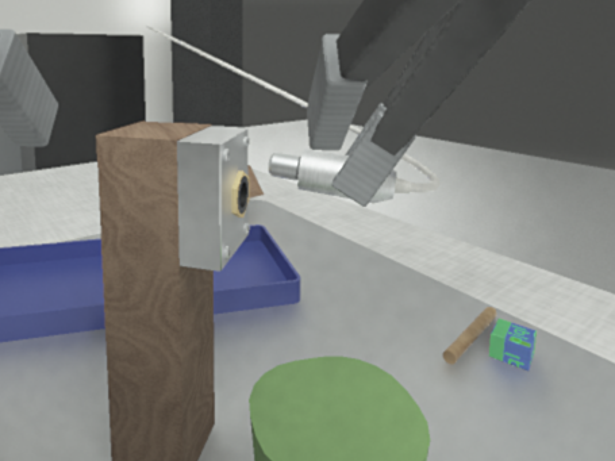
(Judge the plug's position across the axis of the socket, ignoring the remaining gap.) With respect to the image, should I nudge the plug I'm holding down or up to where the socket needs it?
down
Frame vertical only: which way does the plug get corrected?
Toward the bottom
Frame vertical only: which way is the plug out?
Toward the top
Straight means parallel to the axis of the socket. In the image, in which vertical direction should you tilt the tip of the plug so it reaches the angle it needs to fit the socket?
Down
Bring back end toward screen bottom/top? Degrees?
Toward screen top, 5.5°
